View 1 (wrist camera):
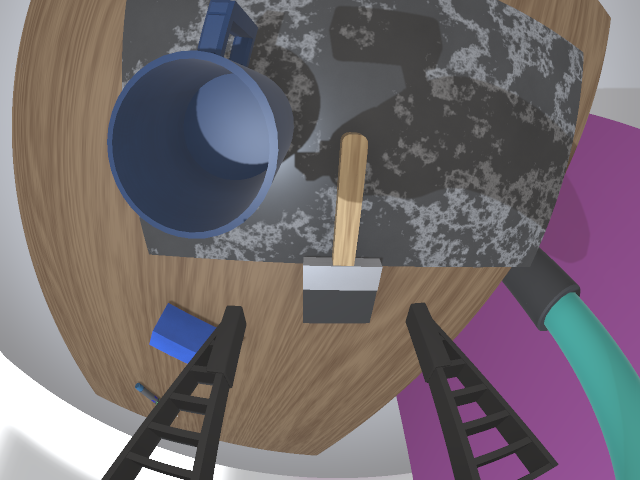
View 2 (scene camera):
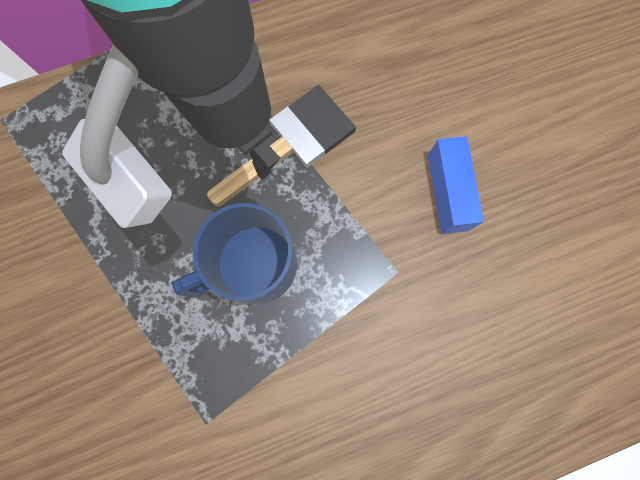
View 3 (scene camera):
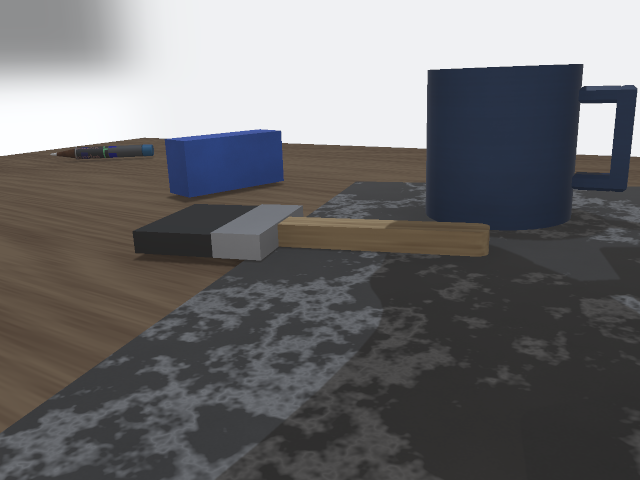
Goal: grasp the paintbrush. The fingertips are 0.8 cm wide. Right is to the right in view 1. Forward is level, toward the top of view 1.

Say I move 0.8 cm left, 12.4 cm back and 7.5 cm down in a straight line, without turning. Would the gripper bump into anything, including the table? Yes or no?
No
